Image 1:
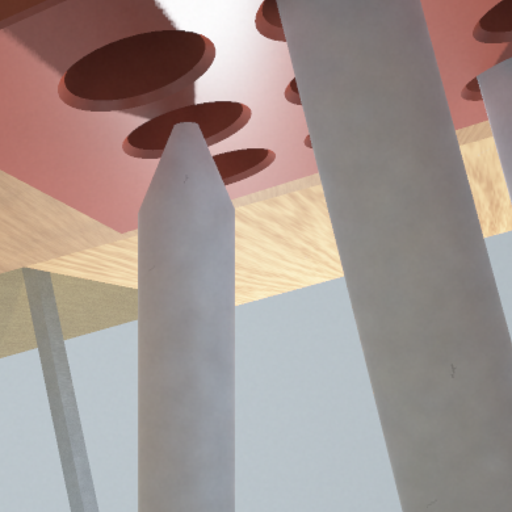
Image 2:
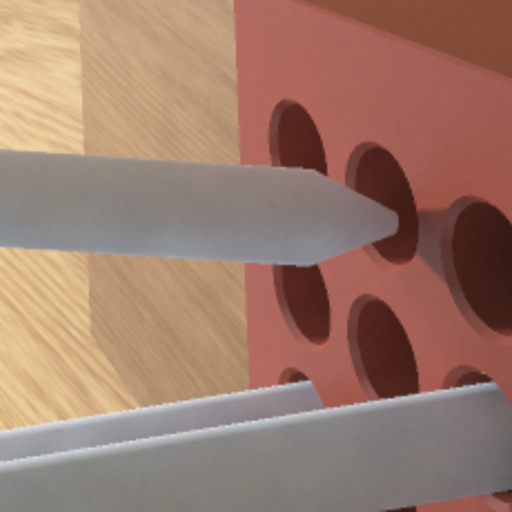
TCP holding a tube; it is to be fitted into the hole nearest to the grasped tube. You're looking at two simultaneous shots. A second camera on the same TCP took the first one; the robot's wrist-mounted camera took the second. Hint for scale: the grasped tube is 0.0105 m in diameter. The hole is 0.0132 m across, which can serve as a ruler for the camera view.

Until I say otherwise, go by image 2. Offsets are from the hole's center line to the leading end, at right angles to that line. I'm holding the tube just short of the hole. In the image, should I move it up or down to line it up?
up

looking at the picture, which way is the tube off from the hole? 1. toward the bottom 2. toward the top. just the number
1

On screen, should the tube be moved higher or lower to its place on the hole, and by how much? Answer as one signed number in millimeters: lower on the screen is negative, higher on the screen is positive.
+1.9 mm

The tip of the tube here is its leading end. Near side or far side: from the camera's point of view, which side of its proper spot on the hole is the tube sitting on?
Near side

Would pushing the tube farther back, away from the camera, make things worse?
No

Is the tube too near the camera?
Yes

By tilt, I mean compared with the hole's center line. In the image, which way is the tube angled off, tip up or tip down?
Tip down

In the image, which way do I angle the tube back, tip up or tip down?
Tip up

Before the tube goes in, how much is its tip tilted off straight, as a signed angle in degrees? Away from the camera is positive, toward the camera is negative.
+4.4°

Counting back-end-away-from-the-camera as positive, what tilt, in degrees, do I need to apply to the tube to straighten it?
4.4 degrees
